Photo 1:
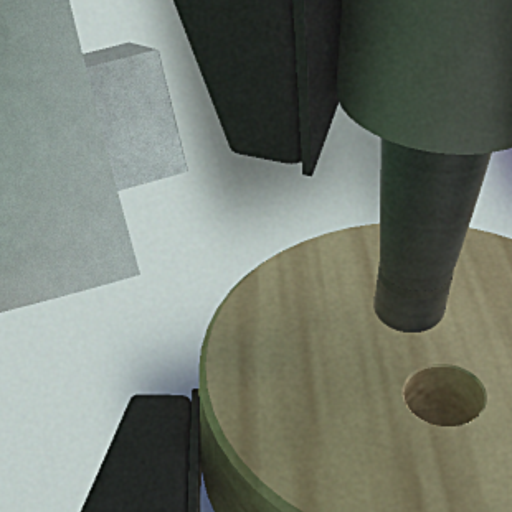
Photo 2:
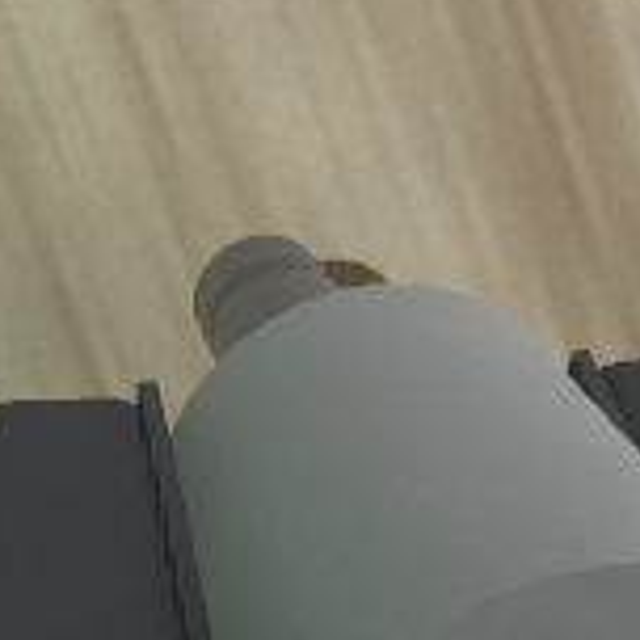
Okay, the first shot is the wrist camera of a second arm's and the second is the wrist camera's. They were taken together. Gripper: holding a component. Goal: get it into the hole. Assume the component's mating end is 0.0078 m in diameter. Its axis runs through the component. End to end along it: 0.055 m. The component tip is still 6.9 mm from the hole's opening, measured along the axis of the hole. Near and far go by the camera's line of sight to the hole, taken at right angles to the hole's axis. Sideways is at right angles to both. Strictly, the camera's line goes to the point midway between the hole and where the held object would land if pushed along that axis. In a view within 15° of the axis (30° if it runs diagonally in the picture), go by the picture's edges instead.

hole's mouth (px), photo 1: x=444, y=394
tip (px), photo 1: x=408, y=309
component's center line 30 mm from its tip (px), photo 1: x=448, y=58
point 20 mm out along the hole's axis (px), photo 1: x=479, y=252
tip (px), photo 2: x=259, y=296
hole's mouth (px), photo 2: x=329, y=327
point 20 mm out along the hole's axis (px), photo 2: x=414, y=454
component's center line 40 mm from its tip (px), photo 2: x=452, y=617
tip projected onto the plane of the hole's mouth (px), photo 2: x=236, y=258
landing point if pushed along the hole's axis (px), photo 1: x=400, y=353
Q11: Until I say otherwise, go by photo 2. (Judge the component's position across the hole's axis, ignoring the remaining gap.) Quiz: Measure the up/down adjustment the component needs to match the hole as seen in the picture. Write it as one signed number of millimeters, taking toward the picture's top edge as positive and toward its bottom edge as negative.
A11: -4.9 mm
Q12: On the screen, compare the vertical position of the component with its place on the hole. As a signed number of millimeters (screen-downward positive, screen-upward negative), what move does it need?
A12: +4.9 mm
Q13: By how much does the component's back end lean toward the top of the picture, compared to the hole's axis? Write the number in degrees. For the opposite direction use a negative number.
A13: 0
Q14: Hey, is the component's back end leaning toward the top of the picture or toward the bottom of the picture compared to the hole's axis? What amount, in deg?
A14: 0 degrees
